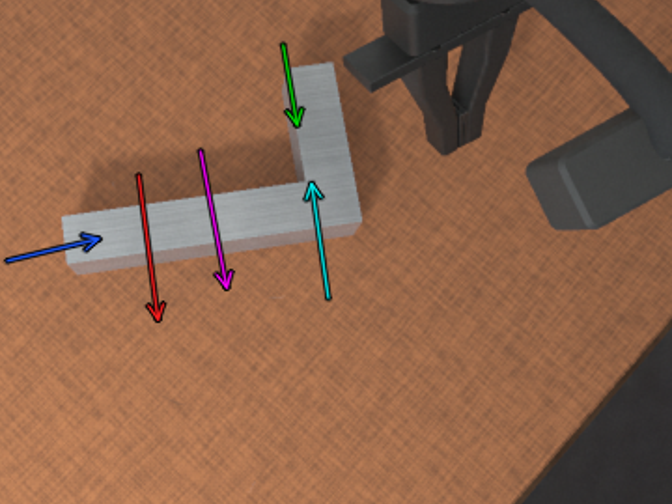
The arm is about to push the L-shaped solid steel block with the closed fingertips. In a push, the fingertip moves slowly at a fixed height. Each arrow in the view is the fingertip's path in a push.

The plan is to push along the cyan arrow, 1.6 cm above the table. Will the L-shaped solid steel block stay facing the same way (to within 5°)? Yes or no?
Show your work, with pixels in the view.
The push goes from (328, 298) to (311, 183).
In the view, it goes mostly up.
The center of mass is at (243, 197).
The push's line passes right of the center of mass.
Pushing up, right of the center of mass, turns it counterclockwise.
Answer: No
